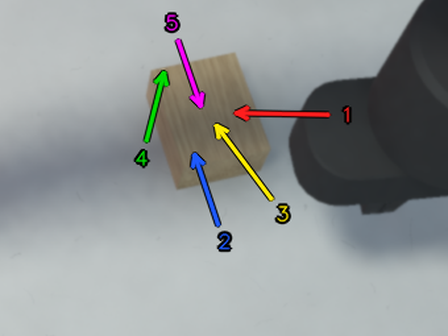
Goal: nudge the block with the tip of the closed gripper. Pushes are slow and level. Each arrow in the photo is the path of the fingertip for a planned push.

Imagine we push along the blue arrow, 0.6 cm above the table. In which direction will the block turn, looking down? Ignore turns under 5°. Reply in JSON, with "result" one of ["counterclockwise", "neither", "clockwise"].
{"result": "clockwise"}
